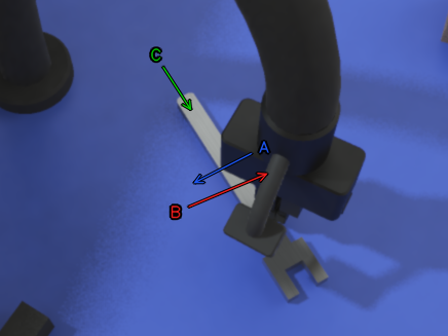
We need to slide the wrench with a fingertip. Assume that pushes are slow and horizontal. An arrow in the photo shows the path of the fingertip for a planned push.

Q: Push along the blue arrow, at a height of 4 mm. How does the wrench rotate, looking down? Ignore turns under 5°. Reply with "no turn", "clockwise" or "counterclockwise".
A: counterclockwise
